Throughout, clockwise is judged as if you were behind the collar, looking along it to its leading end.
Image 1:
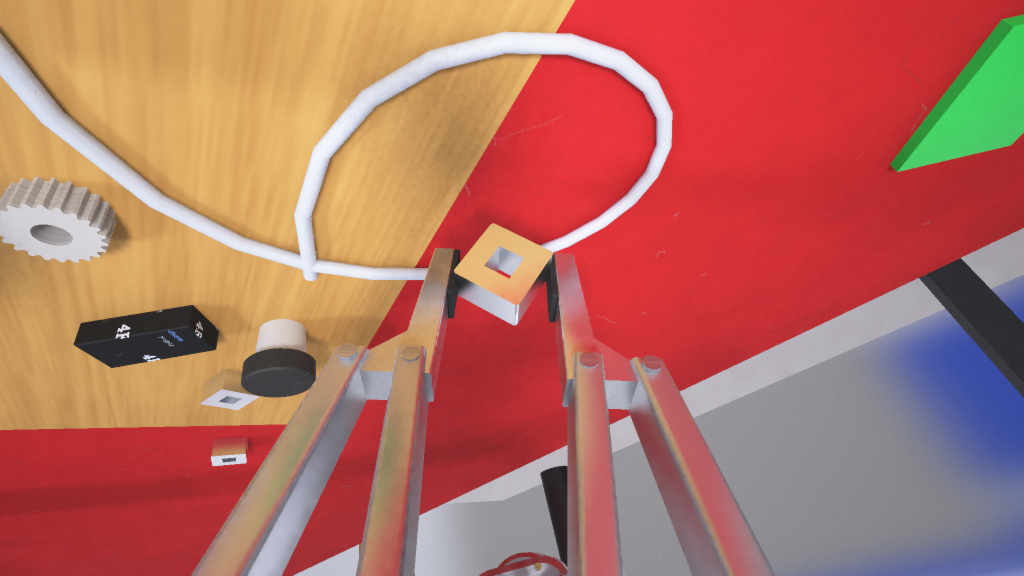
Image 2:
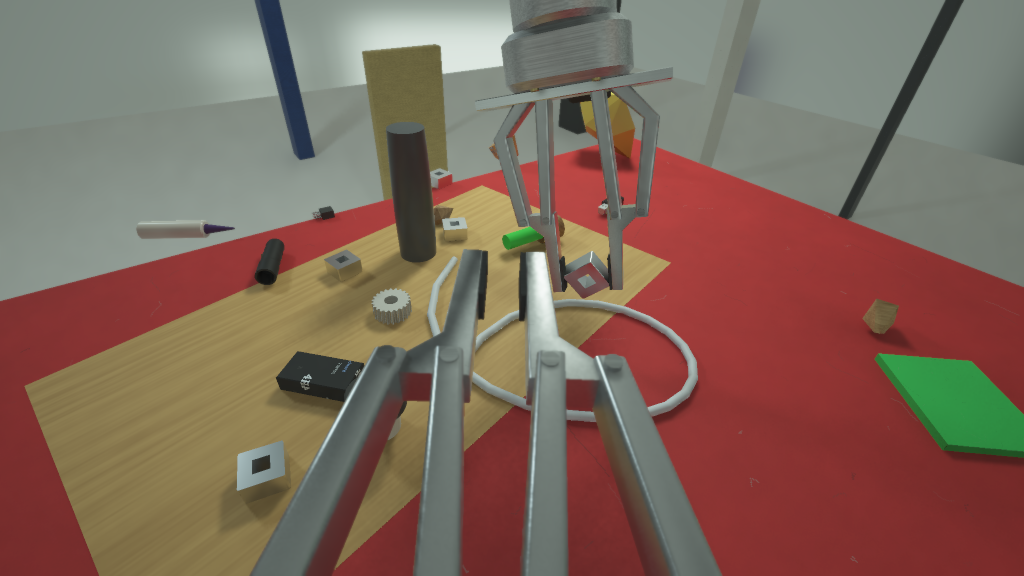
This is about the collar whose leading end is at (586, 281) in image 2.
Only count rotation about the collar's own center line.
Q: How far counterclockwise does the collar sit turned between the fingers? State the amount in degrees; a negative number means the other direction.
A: -29
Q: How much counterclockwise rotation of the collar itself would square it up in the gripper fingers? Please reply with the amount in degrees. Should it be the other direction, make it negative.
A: 29
